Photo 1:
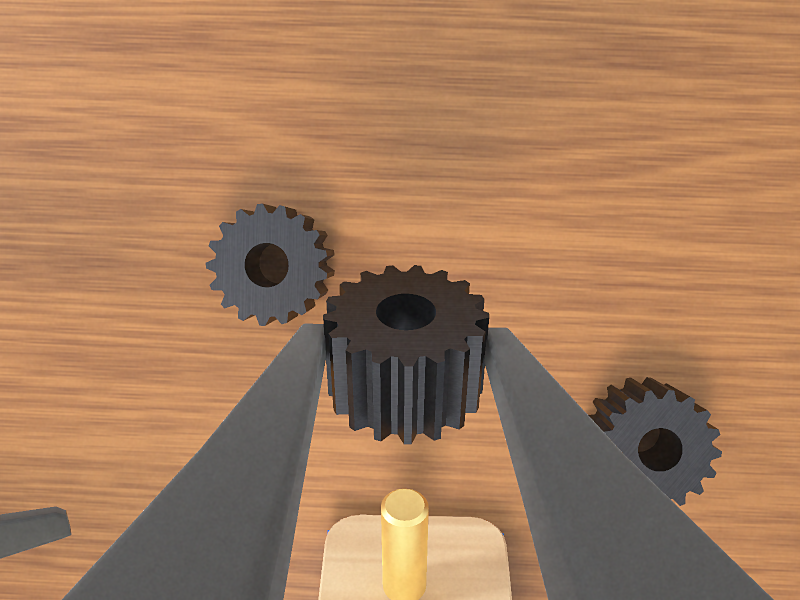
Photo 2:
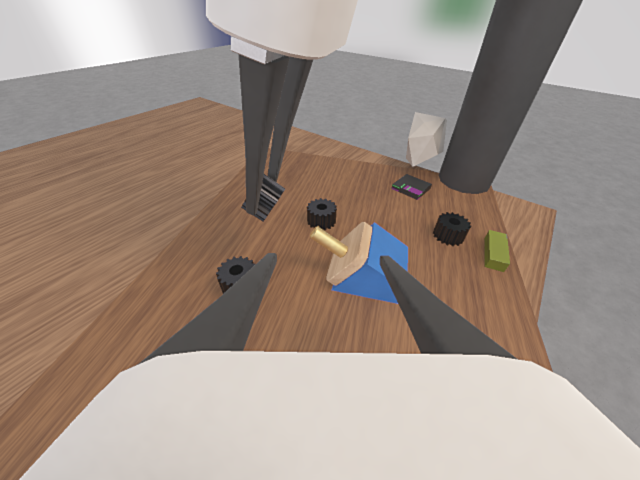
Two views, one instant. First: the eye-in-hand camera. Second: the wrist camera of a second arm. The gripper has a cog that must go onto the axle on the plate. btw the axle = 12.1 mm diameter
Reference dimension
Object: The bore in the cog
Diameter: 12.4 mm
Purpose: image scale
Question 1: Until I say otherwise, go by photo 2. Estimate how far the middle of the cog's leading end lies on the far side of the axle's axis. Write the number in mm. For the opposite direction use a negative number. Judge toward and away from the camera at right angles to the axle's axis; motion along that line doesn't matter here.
0.0

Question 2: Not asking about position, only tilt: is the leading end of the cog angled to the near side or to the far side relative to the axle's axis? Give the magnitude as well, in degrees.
0 degrees
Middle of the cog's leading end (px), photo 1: [405, 387]
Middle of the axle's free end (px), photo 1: [404, 504]
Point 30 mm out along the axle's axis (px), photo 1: [405, 420]
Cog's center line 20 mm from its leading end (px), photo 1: [406, 316]
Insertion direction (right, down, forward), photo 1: [0.01, 0.80, 0.60]
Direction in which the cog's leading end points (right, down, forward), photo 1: [0.00, 0.80, 0.60]
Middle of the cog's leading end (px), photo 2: [274, 205]
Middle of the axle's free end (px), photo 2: [313, 231]
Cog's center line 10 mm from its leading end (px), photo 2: [264, 198]
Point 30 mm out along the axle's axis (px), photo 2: [284, 212]
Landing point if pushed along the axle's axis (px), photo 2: [313, 231]
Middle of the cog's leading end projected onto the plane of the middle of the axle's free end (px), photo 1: [404, 504]
